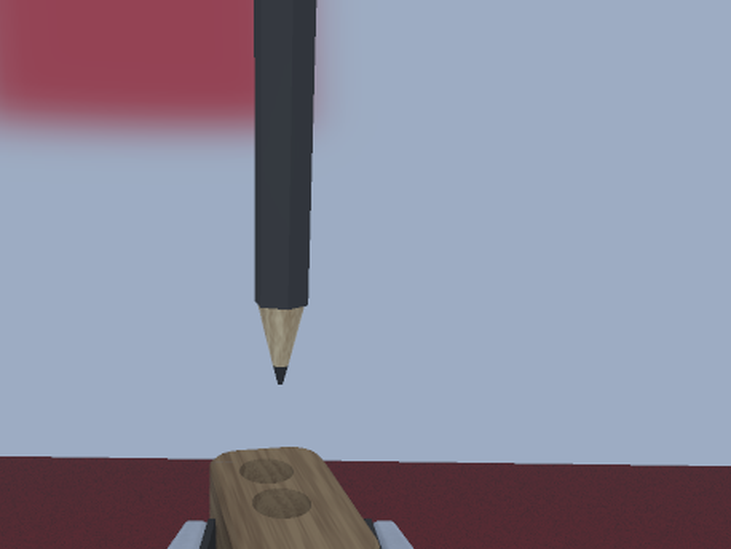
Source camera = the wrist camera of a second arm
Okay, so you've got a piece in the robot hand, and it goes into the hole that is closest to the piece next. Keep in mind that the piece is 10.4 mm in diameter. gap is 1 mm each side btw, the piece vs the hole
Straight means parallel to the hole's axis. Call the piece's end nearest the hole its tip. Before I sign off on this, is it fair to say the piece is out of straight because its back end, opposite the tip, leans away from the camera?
No
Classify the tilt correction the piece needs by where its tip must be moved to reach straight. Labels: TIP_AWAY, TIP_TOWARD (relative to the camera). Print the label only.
TIP_TOWARD
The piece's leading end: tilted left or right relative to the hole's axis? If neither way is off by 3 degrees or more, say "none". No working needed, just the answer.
none
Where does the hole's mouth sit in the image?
[281, 502]
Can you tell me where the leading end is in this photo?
[280, 383]
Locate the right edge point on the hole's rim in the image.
[311, 503]
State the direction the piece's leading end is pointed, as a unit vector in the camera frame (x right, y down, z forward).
[-0.01, 0.94, 0.35]
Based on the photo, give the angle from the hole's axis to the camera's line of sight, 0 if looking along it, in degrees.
60 degrees
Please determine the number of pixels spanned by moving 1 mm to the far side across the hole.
2.4
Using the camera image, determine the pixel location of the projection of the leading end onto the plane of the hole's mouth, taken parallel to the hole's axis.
[275, 500]
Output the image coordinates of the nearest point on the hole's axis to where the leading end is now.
[286, 385]
